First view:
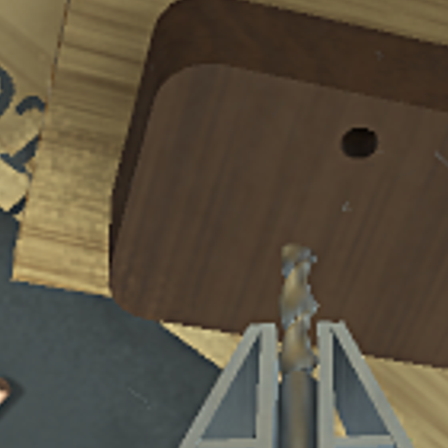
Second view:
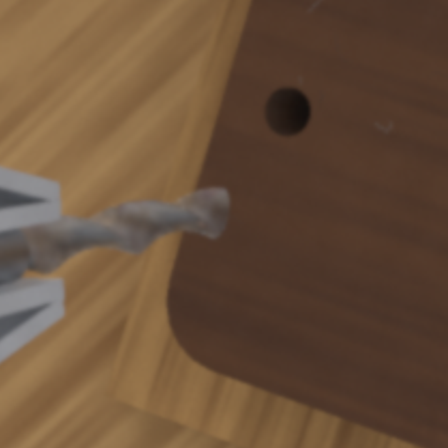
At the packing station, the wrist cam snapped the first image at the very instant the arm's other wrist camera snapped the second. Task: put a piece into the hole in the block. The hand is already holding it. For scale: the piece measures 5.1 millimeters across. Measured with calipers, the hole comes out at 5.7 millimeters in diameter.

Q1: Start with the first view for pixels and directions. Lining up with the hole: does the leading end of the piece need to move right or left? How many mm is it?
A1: Right, 10.7 mm

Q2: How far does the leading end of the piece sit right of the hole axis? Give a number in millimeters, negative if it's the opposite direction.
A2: -10.7

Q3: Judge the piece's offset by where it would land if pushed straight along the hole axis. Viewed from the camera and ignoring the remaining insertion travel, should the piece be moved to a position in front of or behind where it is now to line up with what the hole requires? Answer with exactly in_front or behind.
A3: in_front

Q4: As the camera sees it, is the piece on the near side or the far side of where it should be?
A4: the far side

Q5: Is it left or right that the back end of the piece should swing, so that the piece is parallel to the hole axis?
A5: Right

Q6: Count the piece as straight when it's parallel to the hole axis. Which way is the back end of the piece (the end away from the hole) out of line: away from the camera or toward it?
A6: Toward it
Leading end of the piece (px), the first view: (299, 252)
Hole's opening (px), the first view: (359, 143)
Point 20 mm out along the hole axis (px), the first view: (373, 227)
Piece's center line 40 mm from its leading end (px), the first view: (298, 430)
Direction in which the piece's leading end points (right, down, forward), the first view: [-0.01, -0.59, 0.81]
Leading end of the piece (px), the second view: (219, 211)
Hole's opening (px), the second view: (287, 111)
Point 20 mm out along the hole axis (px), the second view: (209, 107)
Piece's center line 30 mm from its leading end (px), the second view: (18, 250)
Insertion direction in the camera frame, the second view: [0.21, 0.06, 0.98]
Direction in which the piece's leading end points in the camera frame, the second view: [0.35, -0.01, 0.94]
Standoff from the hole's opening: 21.9 mm
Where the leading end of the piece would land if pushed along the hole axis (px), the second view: (303, 204)
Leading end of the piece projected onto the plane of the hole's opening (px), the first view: (288, 158)
